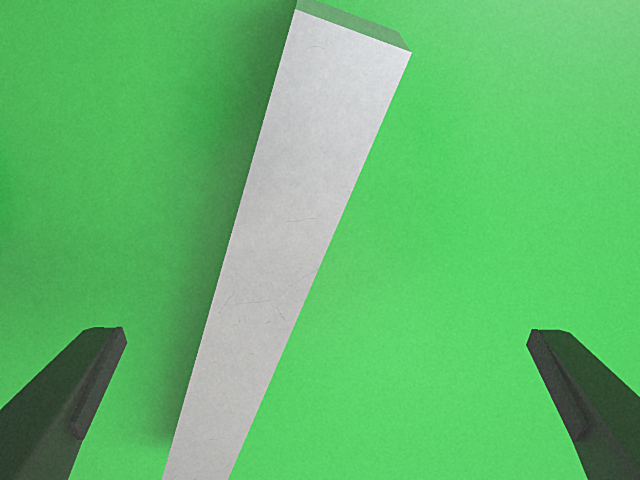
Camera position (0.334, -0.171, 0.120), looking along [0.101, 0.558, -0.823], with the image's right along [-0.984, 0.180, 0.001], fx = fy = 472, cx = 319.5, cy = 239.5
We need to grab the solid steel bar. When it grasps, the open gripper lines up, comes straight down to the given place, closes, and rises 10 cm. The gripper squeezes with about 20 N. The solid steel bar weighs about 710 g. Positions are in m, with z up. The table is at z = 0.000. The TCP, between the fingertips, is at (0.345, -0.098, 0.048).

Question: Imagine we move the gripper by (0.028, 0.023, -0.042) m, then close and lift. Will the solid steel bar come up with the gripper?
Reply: Yes.

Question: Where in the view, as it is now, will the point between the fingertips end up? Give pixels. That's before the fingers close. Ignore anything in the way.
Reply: (251, 298)

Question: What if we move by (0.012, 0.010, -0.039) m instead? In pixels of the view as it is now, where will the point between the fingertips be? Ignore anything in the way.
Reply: (289, 268)

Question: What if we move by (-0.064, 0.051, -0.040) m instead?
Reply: (542, 328)

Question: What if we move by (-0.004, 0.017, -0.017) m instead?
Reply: (353, 331)

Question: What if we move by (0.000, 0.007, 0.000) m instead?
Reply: (333, 358)

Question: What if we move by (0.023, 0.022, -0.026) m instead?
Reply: (262, 333)
